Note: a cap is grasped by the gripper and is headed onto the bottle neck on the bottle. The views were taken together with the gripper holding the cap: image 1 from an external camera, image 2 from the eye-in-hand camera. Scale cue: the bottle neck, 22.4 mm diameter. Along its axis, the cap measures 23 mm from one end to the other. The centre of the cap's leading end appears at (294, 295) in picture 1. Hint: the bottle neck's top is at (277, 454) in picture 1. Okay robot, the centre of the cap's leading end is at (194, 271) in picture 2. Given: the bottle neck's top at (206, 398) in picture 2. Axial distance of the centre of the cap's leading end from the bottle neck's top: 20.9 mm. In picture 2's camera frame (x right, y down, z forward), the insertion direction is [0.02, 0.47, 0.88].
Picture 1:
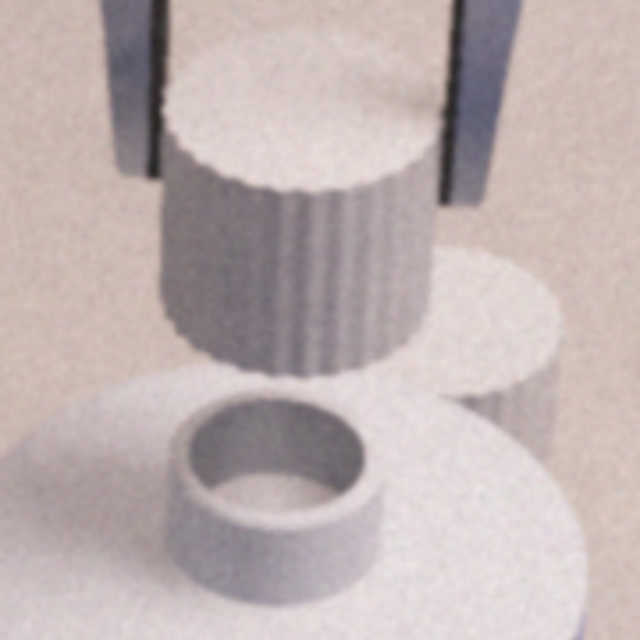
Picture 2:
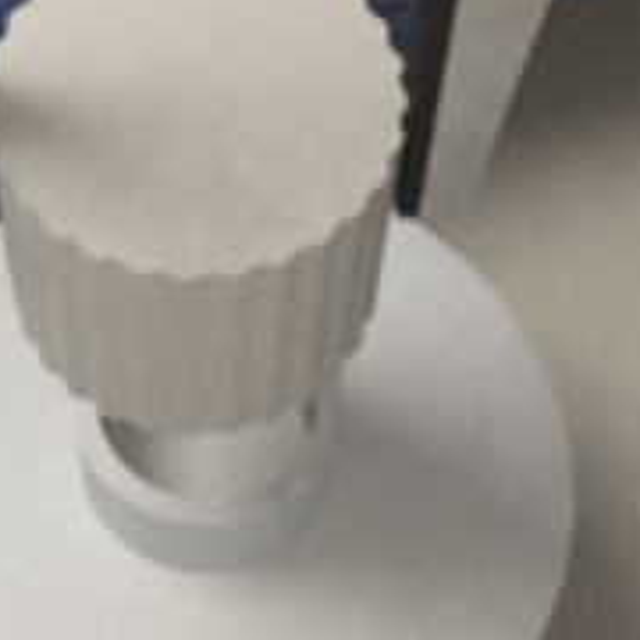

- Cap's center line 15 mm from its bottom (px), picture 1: (300, 173)
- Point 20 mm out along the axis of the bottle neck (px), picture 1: (284, 301)
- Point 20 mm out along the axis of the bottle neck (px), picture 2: (207, 277)
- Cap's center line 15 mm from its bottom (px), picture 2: (194, 161)
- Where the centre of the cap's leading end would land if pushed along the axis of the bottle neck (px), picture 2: (195, 398)
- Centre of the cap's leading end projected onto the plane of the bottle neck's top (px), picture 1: (286, 456)
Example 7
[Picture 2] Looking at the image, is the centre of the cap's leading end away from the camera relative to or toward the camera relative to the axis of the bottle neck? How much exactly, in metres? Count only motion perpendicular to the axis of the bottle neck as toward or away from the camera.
0.0000 m
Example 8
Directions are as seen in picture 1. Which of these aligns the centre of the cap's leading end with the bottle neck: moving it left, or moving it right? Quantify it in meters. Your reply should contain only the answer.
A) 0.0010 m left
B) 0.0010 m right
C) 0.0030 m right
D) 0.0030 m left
A
